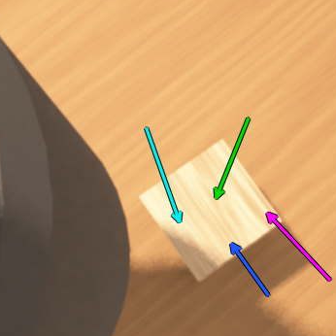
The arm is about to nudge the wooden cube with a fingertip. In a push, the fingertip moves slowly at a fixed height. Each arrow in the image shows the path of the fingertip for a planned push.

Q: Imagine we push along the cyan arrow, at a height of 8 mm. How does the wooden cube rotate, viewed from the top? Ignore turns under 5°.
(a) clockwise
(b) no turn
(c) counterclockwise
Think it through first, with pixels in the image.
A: The push goes from [146, 128] to [179, 221].
In the image, it goes mostly down.
The center of mass is at [210, 216].
The push's line passes left of the center of mass.
Pushing down, left of the center of mass, turns it counterclockwise.
Answer: c
